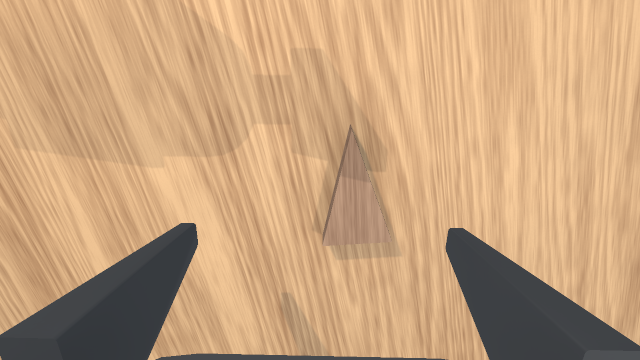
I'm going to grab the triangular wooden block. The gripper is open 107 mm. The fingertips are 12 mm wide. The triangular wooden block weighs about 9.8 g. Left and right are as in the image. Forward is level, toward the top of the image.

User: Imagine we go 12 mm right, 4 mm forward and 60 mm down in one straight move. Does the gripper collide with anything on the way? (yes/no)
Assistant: yes
